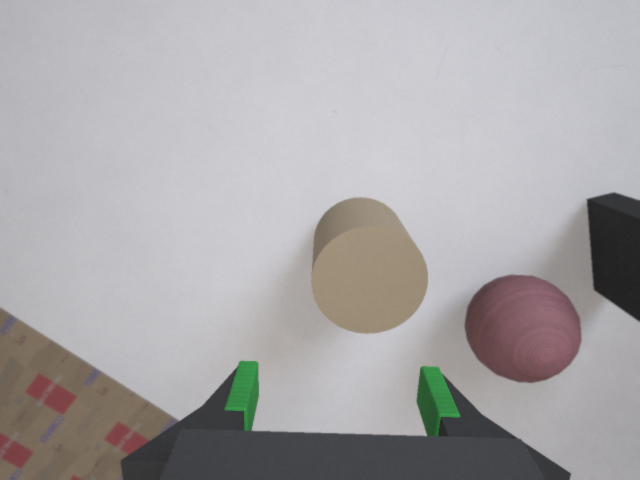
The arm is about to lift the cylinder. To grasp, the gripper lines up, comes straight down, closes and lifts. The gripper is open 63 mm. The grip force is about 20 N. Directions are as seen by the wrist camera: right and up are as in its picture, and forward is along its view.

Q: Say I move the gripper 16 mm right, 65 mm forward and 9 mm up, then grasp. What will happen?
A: It slips out as the fingers close.
